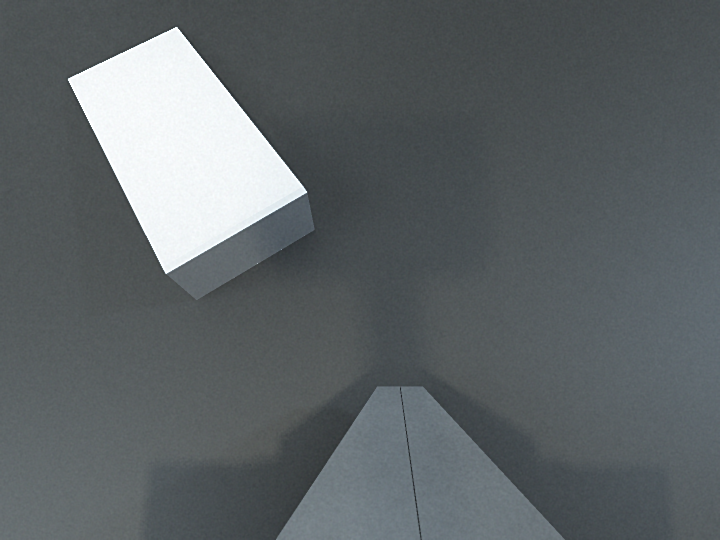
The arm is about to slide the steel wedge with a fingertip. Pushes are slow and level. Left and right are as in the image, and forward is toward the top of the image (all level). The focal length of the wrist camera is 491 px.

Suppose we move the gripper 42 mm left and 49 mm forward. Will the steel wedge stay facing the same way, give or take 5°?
Yes.

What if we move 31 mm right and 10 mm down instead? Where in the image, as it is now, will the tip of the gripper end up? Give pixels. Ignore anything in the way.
(512, 408)
